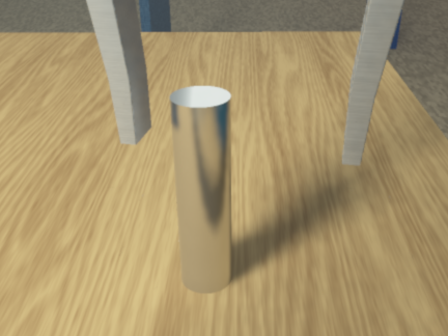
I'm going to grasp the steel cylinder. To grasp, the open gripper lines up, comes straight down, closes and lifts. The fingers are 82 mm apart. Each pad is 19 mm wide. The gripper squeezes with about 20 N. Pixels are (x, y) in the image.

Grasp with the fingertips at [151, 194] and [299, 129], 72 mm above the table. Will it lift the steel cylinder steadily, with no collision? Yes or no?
No
